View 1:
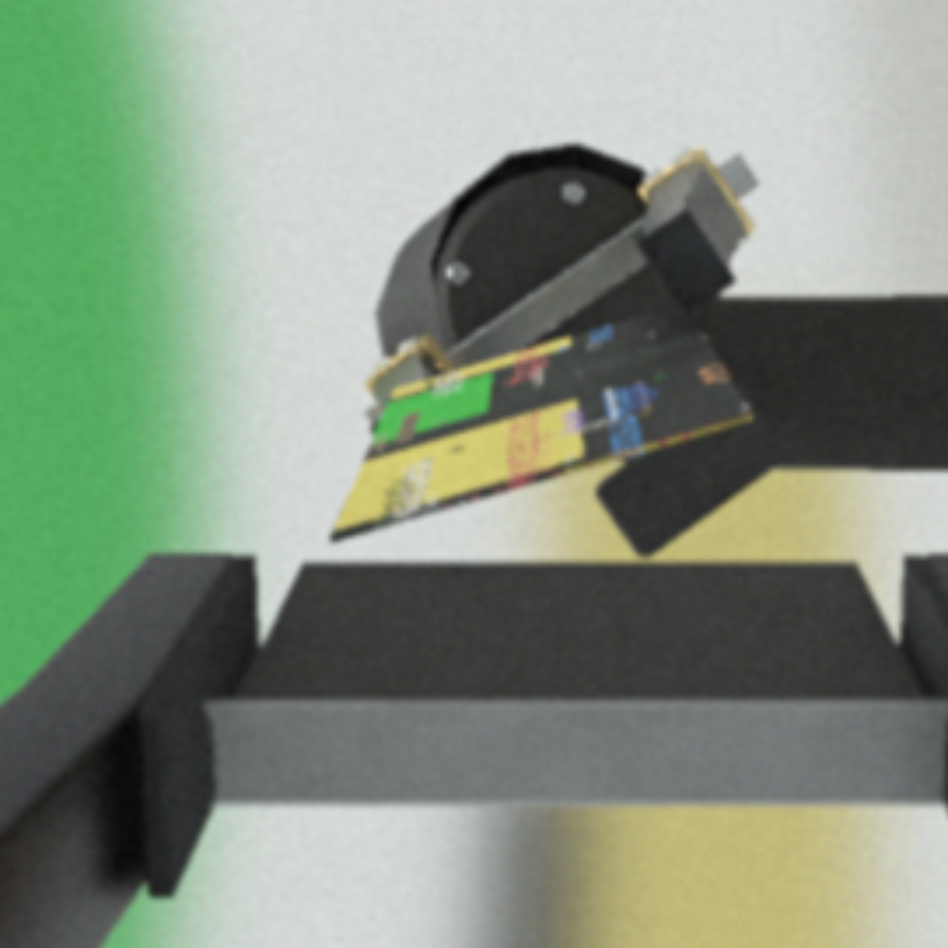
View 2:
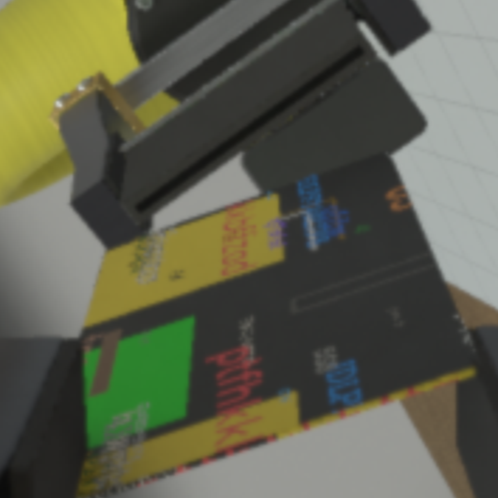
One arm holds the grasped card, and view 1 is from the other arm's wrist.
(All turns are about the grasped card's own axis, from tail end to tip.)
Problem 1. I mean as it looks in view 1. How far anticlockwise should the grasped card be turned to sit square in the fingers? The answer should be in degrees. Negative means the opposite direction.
18.2

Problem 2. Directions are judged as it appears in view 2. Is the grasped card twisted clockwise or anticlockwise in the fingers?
anticlockwise

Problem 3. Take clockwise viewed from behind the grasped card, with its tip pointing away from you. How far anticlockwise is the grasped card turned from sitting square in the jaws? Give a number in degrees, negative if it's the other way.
18.2

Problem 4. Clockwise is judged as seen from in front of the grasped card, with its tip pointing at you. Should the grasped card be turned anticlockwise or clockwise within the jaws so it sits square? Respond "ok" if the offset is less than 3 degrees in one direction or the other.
anticlockwise
